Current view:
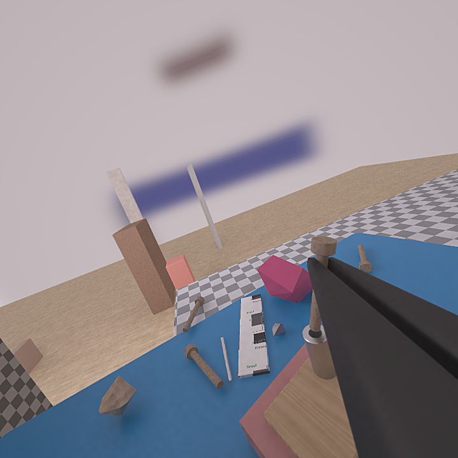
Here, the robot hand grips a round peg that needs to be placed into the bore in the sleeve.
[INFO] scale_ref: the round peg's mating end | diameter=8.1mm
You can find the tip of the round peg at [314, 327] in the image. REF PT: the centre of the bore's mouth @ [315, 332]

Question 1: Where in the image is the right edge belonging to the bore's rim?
[321, 332]
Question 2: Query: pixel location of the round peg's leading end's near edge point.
[315, 331]
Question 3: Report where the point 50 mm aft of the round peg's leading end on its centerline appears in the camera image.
[320, 270]
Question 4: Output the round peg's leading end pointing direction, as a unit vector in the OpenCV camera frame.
[0.03, 0.96, 0.27]
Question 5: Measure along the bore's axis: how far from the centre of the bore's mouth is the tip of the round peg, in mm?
4.0 mm
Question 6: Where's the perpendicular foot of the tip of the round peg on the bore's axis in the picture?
[314, 328]
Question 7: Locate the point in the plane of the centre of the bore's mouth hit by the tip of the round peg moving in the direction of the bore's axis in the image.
[315, 331]
